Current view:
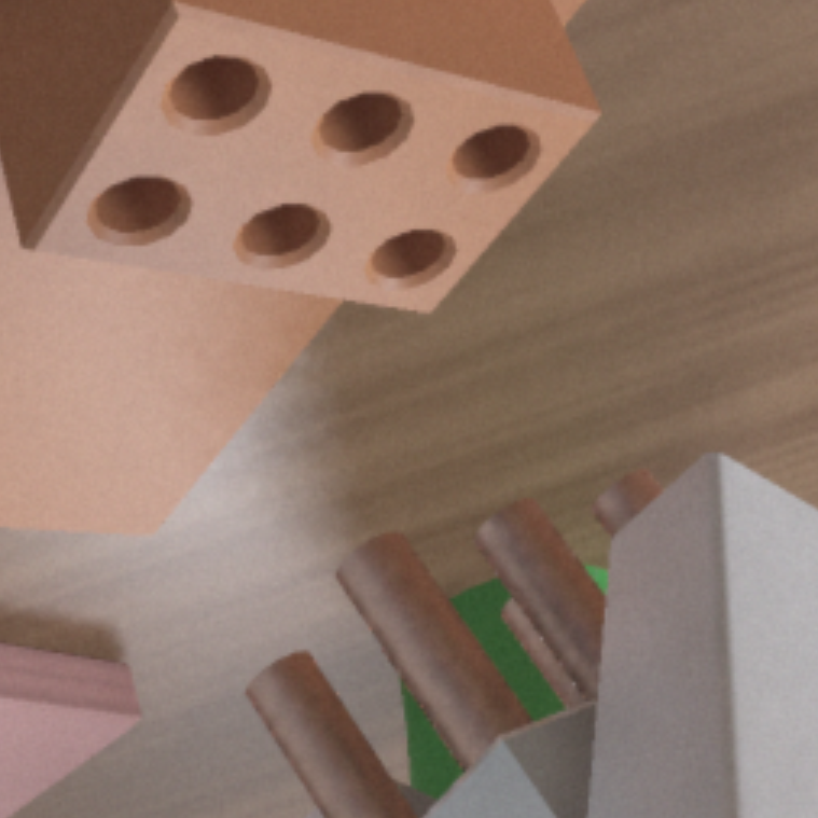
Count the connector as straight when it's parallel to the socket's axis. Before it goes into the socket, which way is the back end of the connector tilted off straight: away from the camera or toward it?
The back end is tilted 7° away from the camera.
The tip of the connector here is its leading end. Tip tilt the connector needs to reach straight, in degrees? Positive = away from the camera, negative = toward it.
+7°
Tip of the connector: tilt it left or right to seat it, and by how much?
Right by 15°
